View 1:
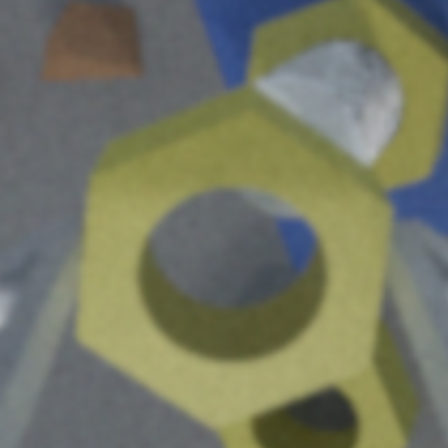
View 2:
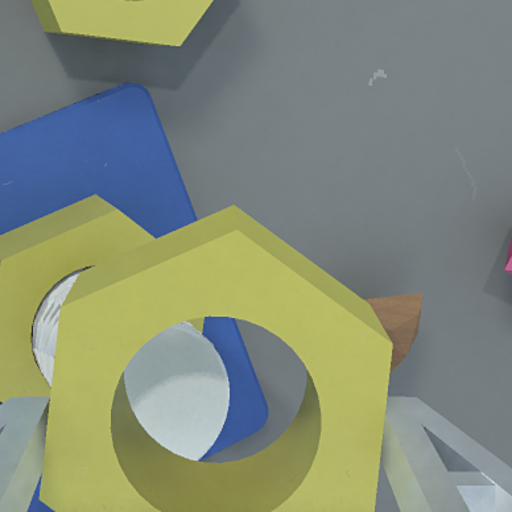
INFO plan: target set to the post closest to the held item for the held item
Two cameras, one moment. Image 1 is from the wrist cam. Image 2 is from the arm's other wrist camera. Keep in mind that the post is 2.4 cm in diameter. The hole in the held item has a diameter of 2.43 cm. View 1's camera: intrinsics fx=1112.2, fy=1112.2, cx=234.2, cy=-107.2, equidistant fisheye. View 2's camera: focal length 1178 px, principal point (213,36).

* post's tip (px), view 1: (288,147)
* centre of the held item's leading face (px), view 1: (232,230)
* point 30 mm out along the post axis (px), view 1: (231,195)
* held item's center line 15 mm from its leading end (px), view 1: (232,263)
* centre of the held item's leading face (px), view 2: (215,371)
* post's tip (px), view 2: (155,402)
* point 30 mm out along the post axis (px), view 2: (216,477)
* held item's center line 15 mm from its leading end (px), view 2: (215,406)
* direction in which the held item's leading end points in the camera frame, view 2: [0.00, 0.00, 1.00]
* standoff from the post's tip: 17 mm
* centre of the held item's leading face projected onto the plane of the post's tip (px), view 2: (180,338)
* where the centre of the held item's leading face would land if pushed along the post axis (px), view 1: (265,200)

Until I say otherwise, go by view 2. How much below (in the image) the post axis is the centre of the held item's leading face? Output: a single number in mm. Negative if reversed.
-9

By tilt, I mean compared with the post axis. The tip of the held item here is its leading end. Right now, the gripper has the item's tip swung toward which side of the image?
Right

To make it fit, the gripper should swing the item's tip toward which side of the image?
Left

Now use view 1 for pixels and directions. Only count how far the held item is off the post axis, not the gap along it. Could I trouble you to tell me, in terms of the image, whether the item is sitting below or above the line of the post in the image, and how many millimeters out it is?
Below, 9 mm

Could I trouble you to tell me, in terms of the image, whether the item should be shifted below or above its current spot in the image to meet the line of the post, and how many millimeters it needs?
Above, 9 mm

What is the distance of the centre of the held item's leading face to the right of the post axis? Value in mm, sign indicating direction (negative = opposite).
-4

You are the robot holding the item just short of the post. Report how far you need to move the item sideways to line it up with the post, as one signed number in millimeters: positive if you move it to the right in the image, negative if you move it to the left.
+4 mm
